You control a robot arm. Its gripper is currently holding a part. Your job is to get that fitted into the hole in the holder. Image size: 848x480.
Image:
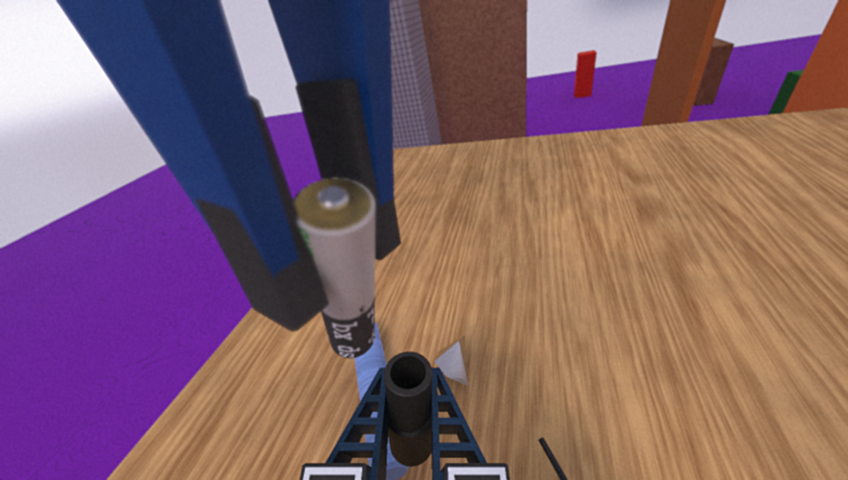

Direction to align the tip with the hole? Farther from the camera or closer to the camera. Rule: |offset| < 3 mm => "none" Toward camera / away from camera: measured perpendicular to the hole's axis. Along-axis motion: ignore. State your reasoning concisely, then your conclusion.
Tip at (352, 336), hole at (408, 371)
Gap along the axis ≈ 29.1 mm
Pushed straight in, it lands at (366, 399)
Its miss has a component of 18.5 px closer to the camera
Scale that way ≈ 3.12 px/mm
Offset = 18.5 / 3.12 = 5.9 mm
Answer: farther
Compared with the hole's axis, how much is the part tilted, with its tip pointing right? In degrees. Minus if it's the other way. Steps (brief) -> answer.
Tip at (352, 336)
30 mm back along its center line: (342, 264)
If it were straight, that would be at (330, 232)
The difference has a component of 11.7 px right
At about 5.98 px/mm, that's 11.7 / 5.98 = 2.0 mm
Its tail end leans asin(2.0 / 30) = 4° that way, so its tip points left
Answer: -4
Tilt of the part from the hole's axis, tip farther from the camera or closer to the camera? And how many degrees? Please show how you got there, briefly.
If it were straight, the part would be seen about 39° from end-on
It's seen about 23° from end-on
Its tail end leans 39 - 23 = 16° closer to the camera, so its tip points farther from the camera
Answer: 16° farther
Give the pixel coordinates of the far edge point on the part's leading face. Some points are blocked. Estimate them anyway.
(351, 317)
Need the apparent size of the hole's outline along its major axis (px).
36
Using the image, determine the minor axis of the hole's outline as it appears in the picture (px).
33
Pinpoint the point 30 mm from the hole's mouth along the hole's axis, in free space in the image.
(404, 306)
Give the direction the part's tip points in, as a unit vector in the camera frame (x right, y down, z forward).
[-0.12, 0.64, 0.76]
